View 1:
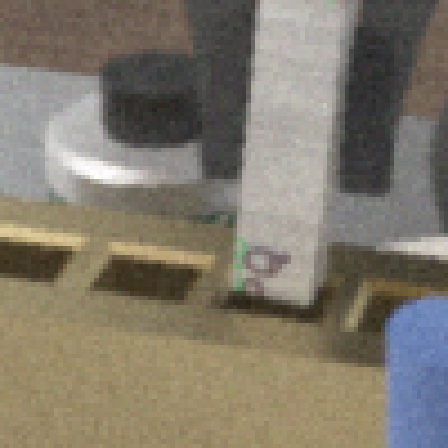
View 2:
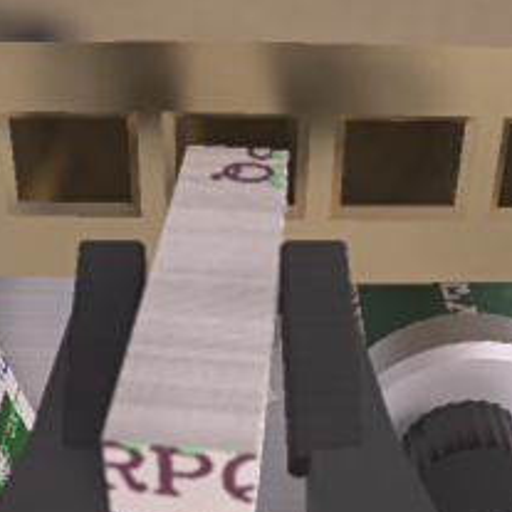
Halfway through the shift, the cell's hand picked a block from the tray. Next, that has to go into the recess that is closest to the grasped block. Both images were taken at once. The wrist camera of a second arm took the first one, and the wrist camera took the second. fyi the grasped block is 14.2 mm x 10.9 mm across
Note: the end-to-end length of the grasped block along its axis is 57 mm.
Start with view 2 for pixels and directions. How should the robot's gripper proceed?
Tilt the block's rear end 5° to the right, pivoting on its leading end. Shift the block 1.6 mm nearer to the camera. Then guide it straight in.
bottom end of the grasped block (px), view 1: (278, 282)
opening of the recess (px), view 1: (277, 291)
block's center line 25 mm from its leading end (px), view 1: (292, 158)
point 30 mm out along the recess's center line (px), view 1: (279, 140)
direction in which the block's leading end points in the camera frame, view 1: [-0.12, 0.88, 0.46]
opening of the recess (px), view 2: (236, 167)
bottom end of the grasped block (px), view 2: (237, 180)
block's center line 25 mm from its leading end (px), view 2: (218, 284)
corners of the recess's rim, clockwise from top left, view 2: (173, 122), (299, 124), (295, 211), (176, 209)
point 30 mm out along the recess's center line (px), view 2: (232, 291)
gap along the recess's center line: 0.8 mm
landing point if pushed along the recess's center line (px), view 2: (237, 177)
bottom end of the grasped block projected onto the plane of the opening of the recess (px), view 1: (278, 286)
